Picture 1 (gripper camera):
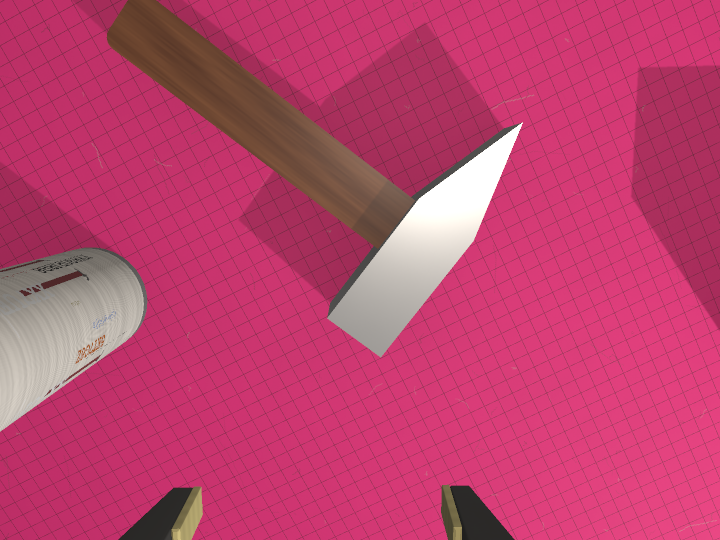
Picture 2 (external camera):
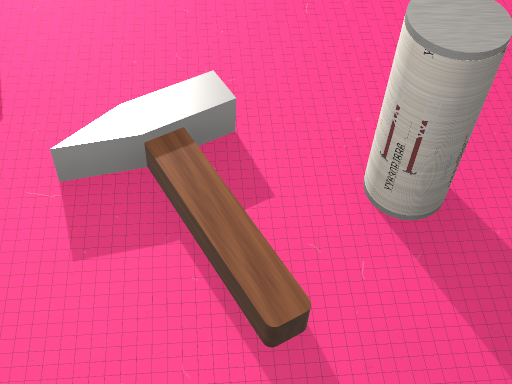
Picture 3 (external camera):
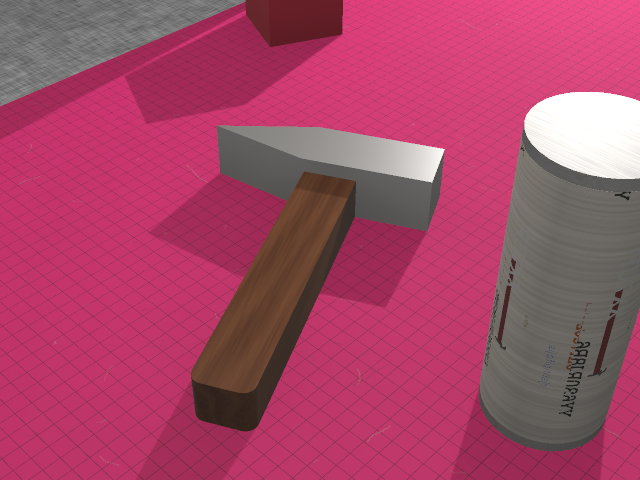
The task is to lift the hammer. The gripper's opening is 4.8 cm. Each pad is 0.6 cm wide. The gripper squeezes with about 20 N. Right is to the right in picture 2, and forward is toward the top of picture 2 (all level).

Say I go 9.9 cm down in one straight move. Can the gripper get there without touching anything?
Yes
